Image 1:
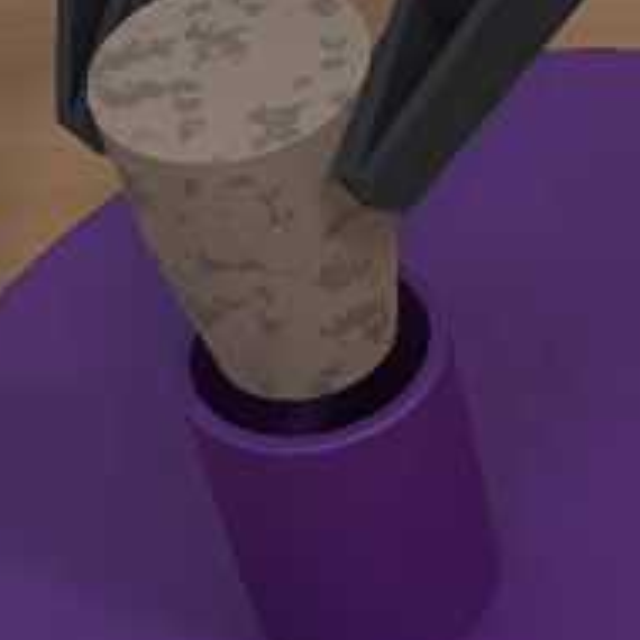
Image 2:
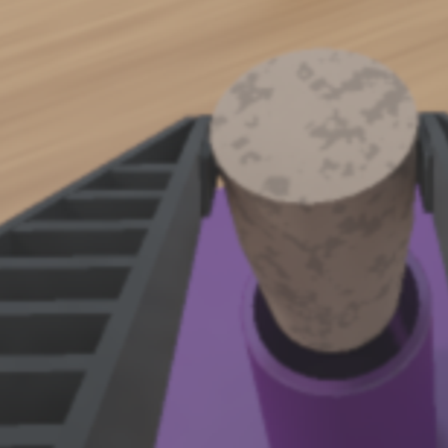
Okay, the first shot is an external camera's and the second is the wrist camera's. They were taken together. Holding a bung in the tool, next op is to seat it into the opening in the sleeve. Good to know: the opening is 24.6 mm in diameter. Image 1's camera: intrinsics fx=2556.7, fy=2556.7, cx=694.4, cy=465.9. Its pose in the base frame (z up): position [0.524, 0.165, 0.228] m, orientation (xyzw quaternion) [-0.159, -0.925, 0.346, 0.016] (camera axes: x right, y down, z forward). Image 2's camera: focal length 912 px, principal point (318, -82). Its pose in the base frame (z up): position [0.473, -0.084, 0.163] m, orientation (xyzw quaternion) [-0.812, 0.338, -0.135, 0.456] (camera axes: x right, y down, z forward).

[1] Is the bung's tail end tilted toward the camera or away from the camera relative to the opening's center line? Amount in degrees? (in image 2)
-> 0°
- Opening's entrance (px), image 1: (309, 345)
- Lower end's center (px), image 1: (306, 330)
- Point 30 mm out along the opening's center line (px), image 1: (246, 122)
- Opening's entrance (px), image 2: (335, 299)
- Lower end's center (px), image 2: (334, 290)
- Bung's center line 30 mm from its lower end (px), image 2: (316, 145)
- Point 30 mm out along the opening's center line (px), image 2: (317, 157)
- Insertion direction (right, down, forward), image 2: [0.09, 0.83, 0.55]
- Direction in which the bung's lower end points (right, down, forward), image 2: [0.08, 0.83, 0.55]
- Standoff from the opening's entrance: 2.1 mm
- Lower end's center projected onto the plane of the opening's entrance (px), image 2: (335, 299)
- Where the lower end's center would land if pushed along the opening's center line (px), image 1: (310, 345)
